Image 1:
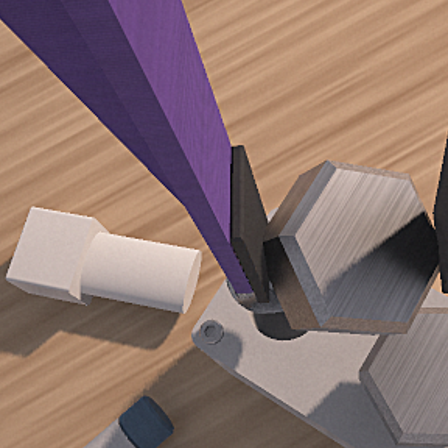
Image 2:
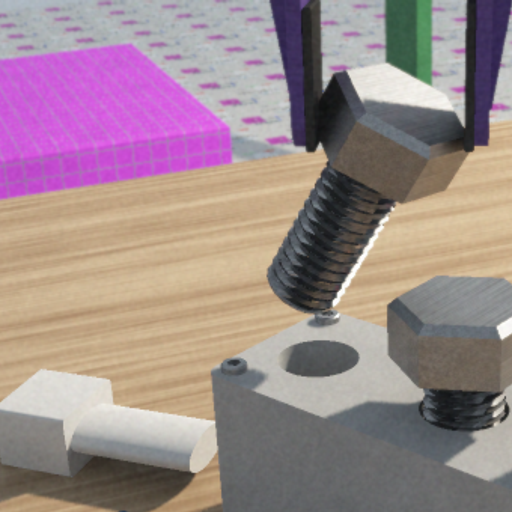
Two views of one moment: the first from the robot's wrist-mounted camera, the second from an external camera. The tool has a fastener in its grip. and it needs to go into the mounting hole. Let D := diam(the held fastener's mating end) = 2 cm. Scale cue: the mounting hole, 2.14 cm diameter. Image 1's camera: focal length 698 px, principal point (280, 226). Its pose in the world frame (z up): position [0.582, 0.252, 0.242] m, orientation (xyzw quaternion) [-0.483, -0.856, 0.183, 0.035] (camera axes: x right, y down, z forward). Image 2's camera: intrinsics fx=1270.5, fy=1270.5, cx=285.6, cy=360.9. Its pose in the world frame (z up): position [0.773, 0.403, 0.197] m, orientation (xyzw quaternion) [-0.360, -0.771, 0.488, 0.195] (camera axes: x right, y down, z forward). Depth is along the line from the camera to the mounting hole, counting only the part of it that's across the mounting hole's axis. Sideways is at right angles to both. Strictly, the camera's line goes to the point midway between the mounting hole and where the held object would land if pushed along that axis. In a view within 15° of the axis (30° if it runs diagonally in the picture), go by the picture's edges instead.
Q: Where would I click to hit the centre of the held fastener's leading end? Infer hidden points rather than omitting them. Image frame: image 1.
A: (260, 276)
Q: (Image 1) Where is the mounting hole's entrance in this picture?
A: (284, 303)
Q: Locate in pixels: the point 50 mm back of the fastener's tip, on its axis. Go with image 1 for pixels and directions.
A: (349, 251)
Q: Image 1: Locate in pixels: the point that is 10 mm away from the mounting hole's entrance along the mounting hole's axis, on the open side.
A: (280, 294)
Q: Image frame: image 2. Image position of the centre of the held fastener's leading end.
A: (300, 289)
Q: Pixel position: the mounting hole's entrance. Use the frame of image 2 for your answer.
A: (318, 358)
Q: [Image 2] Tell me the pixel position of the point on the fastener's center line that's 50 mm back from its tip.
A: (389, 134)
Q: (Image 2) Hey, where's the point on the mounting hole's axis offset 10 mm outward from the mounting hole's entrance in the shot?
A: (316, 323)
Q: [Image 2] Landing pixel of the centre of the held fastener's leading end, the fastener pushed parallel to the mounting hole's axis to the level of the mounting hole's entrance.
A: (303, 352)
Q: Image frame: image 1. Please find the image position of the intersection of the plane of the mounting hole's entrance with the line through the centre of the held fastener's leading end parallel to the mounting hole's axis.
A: (269, 293)
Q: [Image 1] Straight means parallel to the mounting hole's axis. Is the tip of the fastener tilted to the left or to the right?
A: The tip is tilted to the left.
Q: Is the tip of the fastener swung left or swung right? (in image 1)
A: It's swung left.
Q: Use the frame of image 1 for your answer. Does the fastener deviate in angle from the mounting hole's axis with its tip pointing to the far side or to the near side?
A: Far side
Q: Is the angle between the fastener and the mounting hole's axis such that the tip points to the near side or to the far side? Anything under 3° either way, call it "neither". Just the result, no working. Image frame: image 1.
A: Far side
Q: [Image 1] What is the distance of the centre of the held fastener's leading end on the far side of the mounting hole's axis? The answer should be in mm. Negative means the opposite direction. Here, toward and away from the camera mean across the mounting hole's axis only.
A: 4.4
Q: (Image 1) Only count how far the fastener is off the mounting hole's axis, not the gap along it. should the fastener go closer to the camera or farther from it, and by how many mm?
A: closer to the camera, 4.4 mm
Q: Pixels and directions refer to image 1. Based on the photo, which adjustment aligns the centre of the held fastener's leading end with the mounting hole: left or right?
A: Right
